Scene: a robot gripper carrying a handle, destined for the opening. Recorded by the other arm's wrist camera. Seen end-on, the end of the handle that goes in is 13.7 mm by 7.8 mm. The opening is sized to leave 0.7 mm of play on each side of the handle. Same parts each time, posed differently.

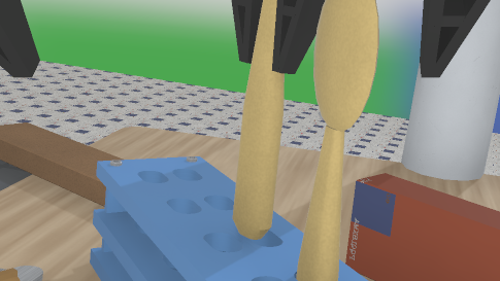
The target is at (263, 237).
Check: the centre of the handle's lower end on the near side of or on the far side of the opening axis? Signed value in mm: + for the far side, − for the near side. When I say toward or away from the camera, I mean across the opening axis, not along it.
-1.7
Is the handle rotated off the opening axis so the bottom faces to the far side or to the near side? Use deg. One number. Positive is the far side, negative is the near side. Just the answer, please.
0
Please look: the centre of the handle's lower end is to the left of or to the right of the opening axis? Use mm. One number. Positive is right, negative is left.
-3.8
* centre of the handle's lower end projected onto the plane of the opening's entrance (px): (250, 238)

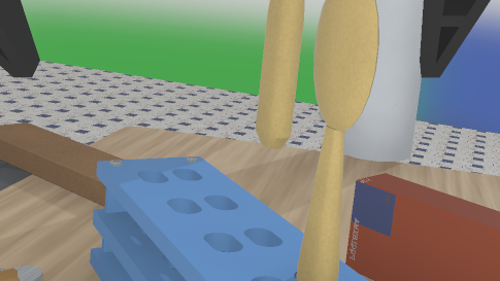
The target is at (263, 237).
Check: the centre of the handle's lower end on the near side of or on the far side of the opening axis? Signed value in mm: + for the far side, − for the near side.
-0.3
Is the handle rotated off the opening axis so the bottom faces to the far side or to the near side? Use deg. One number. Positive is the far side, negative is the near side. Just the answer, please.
0
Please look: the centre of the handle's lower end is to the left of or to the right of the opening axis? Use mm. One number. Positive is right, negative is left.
-0.5
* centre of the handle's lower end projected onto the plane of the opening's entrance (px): (261, 237)

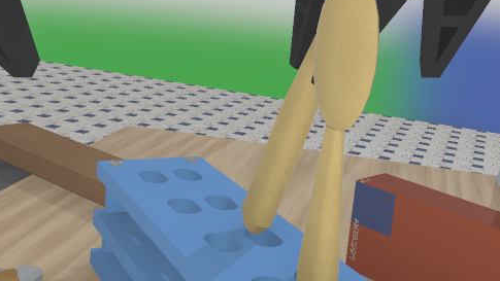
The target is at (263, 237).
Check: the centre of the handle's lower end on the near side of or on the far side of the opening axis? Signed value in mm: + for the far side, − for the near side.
4.9
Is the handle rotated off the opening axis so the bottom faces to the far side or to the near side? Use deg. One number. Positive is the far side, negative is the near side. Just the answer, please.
5
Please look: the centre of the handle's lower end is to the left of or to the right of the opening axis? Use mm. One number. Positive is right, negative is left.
-3.7
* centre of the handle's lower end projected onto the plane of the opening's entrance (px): (251, 230)

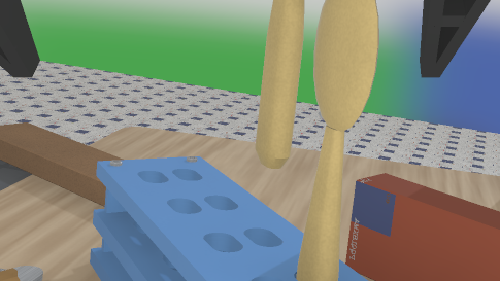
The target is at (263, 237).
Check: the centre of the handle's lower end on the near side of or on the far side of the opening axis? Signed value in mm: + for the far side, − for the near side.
0.0
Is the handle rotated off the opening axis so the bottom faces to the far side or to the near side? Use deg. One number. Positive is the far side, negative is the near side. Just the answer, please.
0
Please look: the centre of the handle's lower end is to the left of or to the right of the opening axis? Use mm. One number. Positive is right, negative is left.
0.0
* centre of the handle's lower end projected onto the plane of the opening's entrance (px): (263, 237)

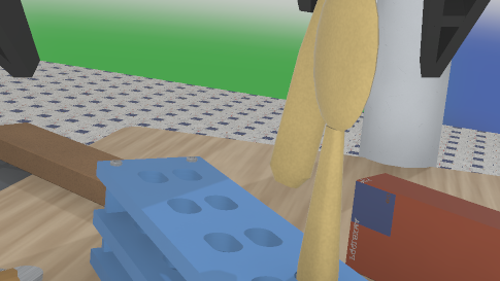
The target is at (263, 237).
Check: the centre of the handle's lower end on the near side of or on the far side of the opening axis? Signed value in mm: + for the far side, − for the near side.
-4.3
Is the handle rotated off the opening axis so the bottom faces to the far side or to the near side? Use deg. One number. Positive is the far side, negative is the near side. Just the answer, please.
0
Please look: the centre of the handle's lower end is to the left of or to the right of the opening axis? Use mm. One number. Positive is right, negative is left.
5.2
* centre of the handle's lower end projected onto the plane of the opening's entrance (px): (279, 244)

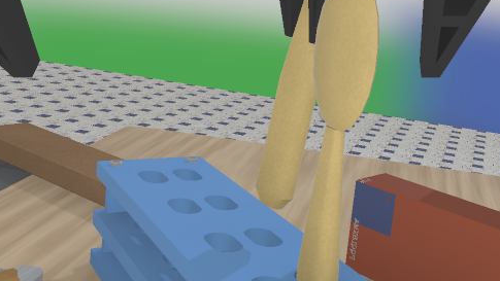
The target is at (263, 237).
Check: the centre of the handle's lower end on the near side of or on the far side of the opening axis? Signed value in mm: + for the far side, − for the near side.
0.9
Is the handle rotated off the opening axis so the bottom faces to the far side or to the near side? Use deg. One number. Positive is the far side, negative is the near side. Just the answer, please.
-2
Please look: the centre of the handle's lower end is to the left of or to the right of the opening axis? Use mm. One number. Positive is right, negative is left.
1.4
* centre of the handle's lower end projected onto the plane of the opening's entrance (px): (267, 236)

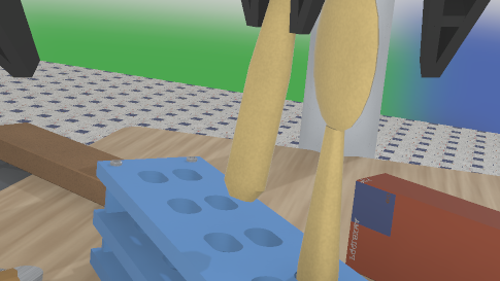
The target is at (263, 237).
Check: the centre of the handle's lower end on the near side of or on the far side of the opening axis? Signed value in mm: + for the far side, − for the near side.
-2.1
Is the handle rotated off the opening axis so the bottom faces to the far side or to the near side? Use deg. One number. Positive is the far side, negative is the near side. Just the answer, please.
-6
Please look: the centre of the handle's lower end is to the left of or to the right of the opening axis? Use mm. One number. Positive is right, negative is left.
-7.6
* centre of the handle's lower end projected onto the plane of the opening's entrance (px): (237, 237)
